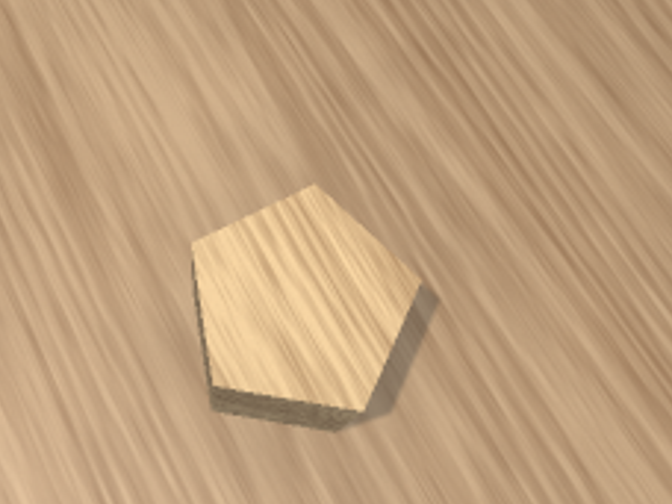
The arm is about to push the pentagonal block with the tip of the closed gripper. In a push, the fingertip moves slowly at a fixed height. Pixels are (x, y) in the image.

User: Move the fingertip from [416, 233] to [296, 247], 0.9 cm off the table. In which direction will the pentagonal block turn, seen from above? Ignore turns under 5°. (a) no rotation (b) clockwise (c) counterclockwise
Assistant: c
